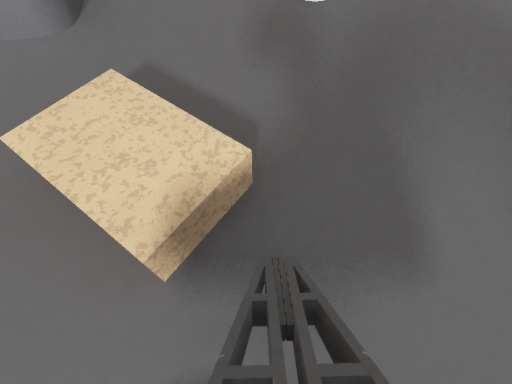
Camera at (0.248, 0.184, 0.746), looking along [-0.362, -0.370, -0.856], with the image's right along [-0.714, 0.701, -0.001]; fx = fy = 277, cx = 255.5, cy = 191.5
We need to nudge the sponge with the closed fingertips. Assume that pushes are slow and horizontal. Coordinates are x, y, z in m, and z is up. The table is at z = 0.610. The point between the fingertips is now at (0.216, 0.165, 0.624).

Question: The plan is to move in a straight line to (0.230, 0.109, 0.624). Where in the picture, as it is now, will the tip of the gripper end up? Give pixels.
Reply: (177, 205)

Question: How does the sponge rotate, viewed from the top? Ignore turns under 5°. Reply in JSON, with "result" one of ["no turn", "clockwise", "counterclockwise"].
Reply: {"result": "no turn"}

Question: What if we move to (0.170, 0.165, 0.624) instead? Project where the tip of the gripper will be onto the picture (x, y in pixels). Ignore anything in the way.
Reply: (339, 200)

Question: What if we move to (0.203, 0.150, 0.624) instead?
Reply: (274, 223)

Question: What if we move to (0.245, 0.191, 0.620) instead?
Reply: (276, 368)

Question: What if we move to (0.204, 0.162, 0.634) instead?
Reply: (294, 233)
